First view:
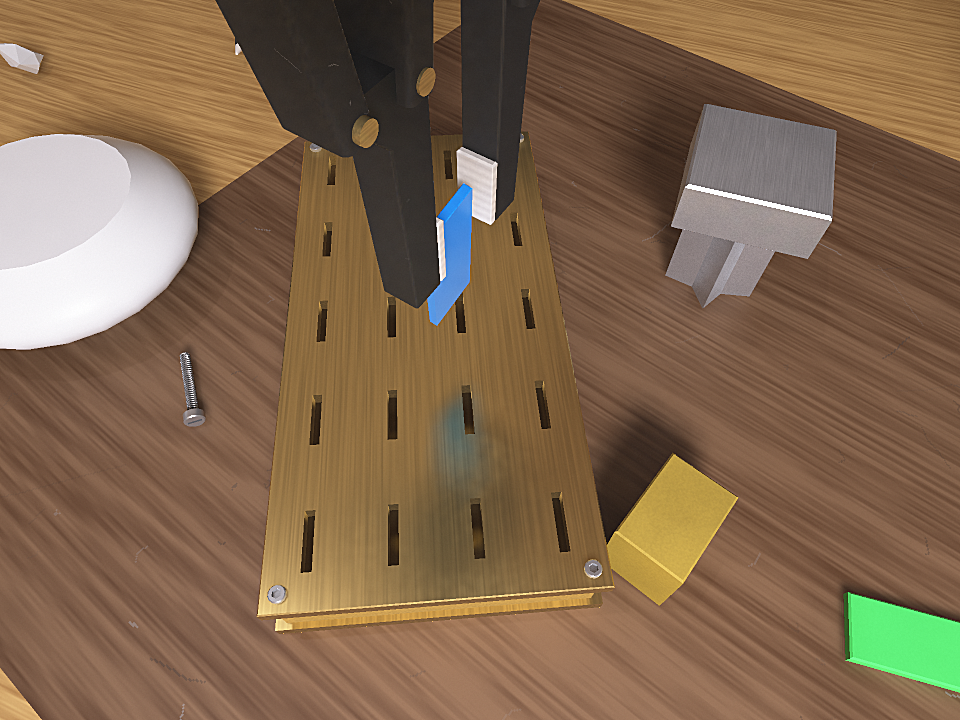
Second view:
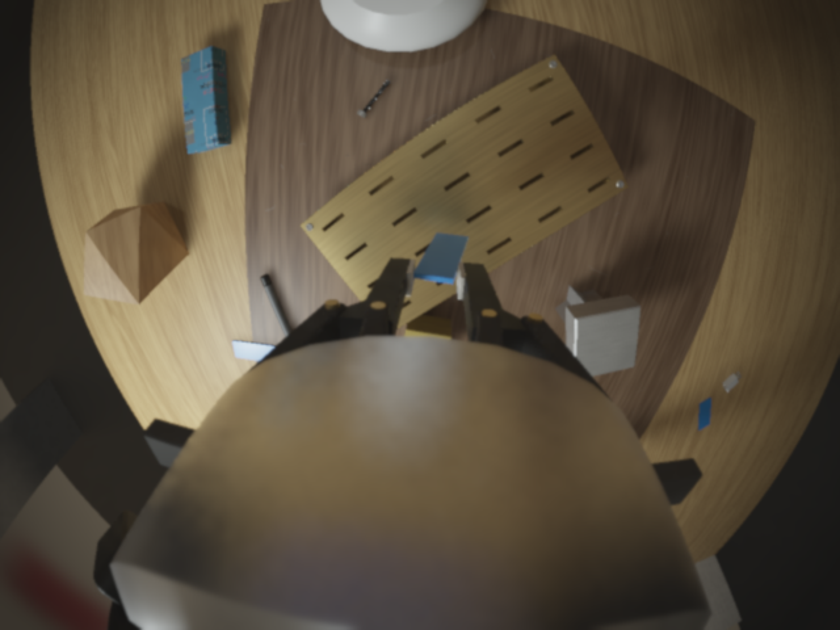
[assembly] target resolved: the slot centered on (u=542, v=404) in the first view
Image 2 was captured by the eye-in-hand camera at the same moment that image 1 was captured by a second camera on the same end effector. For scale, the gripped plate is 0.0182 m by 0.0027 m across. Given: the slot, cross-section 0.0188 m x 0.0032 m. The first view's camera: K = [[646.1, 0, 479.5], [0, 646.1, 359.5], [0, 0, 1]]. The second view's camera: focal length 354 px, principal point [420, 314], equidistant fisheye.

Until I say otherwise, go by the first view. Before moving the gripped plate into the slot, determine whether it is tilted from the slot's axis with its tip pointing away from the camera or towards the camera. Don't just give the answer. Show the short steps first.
If it were straight, the gripped plate would be seen about 38° from end-on
It's seen about 24° from end-on
Its rear end leans 38 - 24 = 14° towards the camera, so its tip points away from the camera
Final answer: Away
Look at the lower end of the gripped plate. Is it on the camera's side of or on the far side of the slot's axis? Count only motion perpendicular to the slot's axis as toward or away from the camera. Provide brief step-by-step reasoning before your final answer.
The first view: tip at [450, 301], slot at [542, 404]
The second view: tip at [452, 236], slot at [448, 277]
Let g be the gap along the axis, d the offset away from the first view's camera, and s the offset to the right in the first view
s ≈ -32.1 mm
In the first view it looks 26.2 mm out along the axis: 0.5 g + 0.86 d + 0.13 s = 26.2
In the second view it looks -23.1 mm out along the axis: 0.34 g - 0.34 d + 0.88 s = -23.1
Solving: g = 31.9 mm, d = 16.8 mm
Final answer: Far side
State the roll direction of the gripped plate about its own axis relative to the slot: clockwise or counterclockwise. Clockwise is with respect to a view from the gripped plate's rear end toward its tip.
Clockwise
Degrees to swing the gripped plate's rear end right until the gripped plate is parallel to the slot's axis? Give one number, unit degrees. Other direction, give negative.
-2
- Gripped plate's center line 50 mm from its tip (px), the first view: [446, 216]
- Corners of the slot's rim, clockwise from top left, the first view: [534, 380], [543, 380], [551, 428], [541, 429]
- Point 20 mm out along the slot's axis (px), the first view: [548, 373]
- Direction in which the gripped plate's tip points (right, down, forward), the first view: [-0.03, 0.33, 0.94]
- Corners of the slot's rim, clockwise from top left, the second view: [435, 282], [458, 268], [460, 272], [438, 286]
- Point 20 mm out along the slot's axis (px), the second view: [448, 288]
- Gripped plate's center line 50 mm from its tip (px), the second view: [433, 276]
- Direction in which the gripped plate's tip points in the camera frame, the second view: [0.24, -0.55, 0.80]
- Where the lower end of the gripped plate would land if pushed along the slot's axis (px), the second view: [450, 225]
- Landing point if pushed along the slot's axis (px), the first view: [452, 356]
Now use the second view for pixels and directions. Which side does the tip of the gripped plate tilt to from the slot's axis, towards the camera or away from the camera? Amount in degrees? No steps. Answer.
Towards, 7 deg
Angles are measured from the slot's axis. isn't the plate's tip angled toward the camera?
yes
